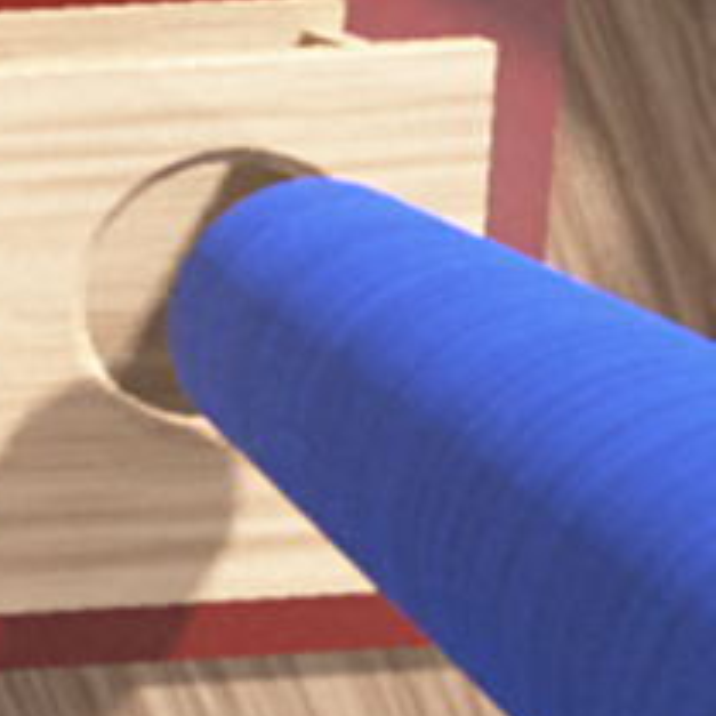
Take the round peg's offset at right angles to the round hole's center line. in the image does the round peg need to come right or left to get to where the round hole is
left

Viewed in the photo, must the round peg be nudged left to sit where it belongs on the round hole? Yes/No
Yes

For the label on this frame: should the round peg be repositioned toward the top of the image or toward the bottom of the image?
Bottom

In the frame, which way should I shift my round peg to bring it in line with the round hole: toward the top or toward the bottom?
bottom

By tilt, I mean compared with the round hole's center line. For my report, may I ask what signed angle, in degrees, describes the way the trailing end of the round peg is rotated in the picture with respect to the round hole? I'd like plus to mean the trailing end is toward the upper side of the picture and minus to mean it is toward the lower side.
+2.1°

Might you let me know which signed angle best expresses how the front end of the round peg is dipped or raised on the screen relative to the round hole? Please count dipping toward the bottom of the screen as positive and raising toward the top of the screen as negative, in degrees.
+2.1°
